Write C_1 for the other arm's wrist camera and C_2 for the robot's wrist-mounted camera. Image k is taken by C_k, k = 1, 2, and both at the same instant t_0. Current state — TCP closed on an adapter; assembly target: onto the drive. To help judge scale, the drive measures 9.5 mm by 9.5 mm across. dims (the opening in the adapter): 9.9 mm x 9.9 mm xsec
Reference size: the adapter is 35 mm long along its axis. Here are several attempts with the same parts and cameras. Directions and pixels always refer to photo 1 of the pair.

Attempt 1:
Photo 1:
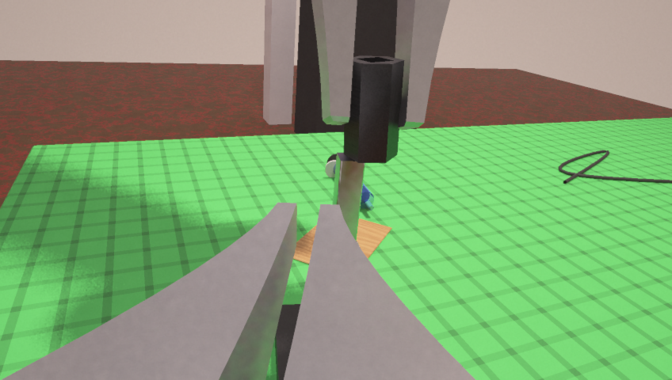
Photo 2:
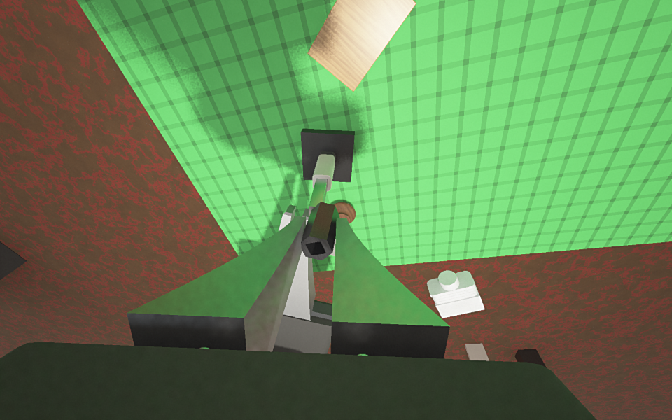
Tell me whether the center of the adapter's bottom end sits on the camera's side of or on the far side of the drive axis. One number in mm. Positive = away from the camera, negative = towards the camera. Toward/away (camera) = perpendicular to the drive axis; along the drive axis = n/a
+2.0
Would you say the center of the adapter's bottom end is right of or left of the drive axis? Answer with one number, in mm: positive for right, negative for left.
+7.3
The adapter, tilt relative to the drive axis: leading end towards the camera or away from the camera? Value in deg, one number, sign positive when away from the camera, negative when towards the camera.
+1
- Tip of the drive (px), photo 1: (350, 156)
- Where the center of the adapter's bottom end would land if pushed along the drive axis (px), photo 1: (370, 157)
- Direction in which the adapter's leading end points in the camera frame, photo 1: [-0.01, 0.91, 0.41]

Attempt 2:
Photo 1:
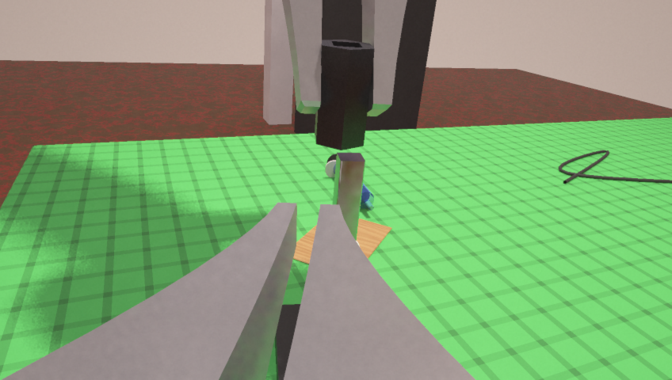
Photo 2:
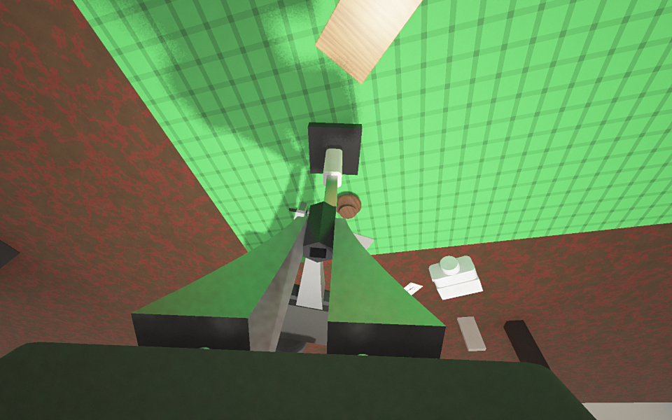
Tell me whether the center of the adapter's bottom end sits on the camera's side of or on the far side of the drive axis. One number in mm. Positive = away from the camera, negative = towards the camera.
+2.5
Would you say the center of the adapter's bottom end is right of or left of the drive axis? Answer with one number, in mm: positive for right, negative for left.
-5.2
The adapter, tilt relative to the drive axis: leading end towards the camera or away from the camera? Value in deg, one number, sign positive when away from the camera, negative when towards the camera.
+3
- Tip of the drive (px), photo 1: (350, 156)
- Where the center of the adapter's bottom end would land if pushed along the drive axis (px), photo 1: (337, 153)
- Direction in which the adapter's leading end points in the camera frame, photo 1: [-0.08, 0.89, 0.45]
